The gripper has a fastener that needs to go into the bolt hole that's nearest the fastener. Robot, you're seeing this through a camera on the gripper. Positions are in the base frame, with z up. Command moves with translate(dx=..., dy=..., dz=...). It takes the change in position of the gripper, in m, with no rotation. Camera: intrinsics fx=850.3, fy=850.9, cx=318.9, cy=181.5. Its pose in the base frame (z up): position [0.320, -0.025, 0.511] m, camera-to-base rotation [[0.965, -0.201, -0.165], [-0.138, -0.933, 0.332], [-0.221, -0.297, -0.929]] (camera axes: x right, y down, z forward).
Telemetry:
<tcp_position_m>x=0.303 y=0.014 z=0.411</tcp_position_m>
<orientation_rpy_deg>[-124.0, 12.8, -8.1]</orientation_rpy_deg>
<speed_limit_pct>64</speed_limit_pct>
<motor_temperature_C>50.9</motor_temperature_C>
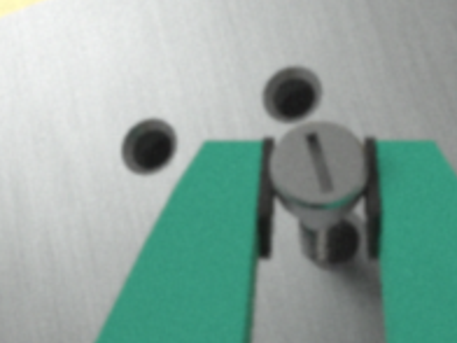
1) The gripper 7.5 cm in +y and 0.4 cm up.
translate(dx=0.000, dy=0.075, dz=0.004)
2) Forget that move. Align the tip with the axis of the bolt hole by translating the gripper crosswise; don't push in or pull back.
translate(dx=0.002, dy=0.001, dz=0.000)
